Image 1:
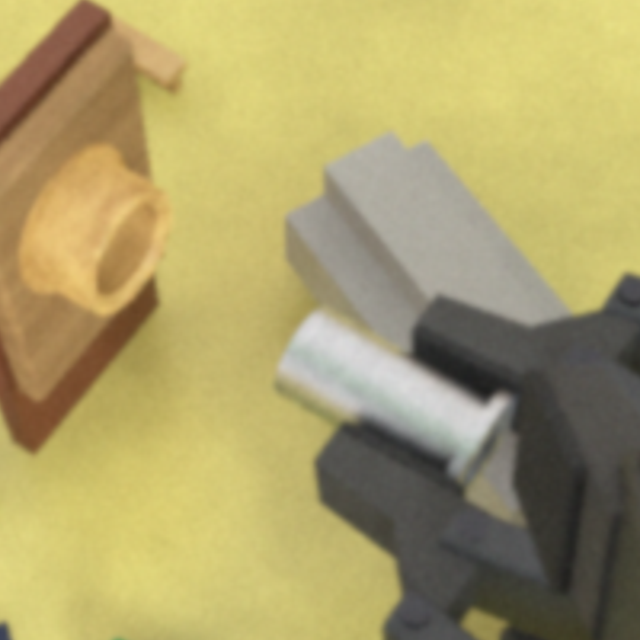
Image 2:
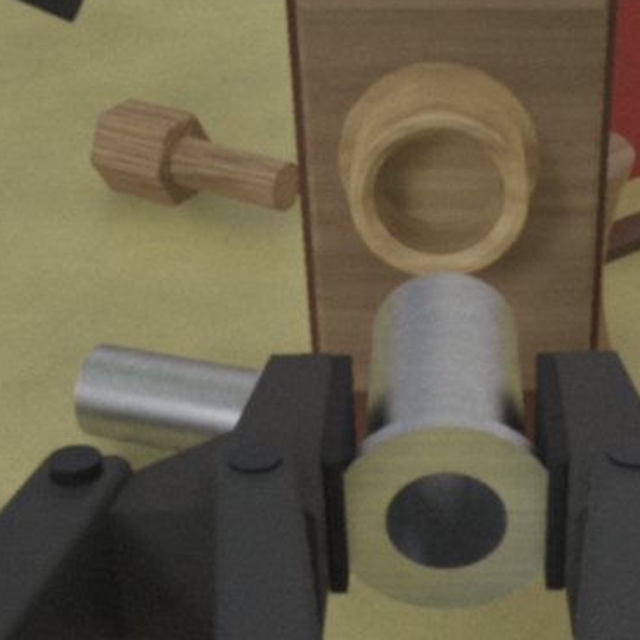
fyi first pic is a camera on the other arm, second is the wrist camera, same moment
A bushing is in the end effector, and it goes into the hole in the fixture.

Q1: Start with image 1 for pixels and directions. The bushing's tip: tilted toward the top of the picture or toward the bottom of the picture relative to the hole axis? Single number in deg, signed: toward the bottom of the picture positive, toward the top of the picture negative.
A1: 0
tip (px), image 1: (302, 350)
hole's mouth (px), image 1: (132, 253)
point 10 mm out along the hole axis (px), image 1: (181, 282)
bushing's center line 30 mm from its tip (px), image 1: (464, 445)
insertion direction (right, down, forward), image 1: [-0.82, -0.51, 0.26]
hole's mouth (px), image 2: (439, 200)
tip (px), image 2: (444, 336)
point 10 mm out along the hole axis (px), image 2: (439, 236)
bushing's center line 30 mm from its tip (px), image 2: (446, 501)
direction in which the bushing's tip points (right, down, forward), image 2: [-0.04, -0.59, 0.81]
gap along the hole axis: 33 mm
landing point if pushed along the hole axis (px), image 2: (443, 202)
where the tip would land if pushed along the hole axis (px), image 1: (134, 252)
